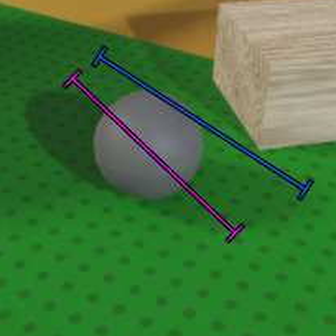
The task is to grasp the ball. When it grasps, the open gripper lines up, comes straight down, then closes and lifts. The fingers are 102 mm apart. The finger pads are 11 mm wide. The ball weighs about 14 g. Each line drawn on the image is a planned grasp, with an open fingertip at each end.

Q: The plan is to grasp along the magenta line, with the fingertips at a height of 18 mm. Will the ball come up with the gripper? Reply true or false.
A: true
